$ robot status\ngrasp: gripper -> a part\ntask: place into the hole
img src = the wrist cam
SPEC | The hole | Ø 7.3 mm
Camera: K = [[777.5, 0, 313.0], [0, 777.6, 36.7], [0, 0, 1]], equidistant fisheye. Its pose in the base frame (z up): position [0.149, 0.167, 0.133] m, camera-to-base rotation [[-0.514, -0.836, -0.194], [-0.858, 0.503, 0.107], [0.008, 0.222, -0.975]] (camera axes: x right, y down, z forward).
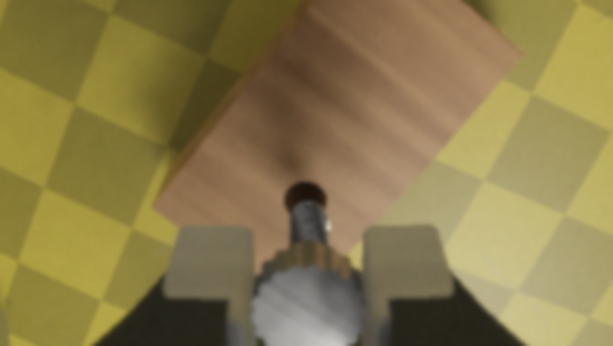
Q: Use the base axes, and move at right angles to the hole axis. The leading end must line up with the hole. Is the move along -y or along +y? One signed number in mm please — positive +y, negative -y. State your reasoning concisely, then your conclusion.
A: Move right ≈ -0.5 mm, along [-0.52, -0.86, 0.00]
Move farther from the camera ≈ 0.3 mm, along [-0.86, 0.52, 0.00]
y: -0.5 × -0.86 + 0.3 × 0.52 = 0.6 mm
=> 0.6

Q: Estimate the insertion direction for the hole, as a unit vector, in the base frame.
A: [0.00, 0.00, -1.00]

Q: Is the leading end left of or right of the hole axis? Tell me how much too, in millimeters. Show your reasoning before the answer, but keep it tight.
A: Leading end at (308, 218), hole at (305, 200)
Gap along the axis ≈ 7.0 mm
Pushed straight in, it lands at (308, 199)
Its miss has a component of 3.0 px right
Scale that way ≈ 6.12 px/mm
Offset = 3.0 / 6.12 = 0.5 mm
=> right, 0.5 mm

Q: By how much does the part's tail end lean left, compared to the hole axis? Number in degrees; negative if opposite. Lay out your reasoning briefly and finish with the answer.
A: Leading end at (308, 218)
20 mm back along its center line: (308, 283)
If it were straight, that would be at (308, 284)
The difference has a component of 0.0 px right
At about 7.6 px/mm, that's 0.0 / 7.6 = 0.0 mm
Its tail end leans asin(0.0 / 20) = 0° that way
=> 0

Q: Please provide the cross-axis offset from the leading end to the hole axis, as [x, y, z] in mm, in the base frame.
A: [0.0, 0.6, 0.0]

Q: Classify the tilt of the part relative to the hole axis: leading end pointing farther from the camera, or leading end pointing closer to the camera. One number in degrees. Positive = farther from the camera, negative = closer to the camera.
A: 0
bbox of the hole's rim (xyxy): [283, 180, 327, 220]
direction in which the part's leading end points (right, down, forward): [-0.01, -0.22, 0.98]
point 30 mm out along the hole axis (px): (305, 297)
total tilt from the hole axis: 0°
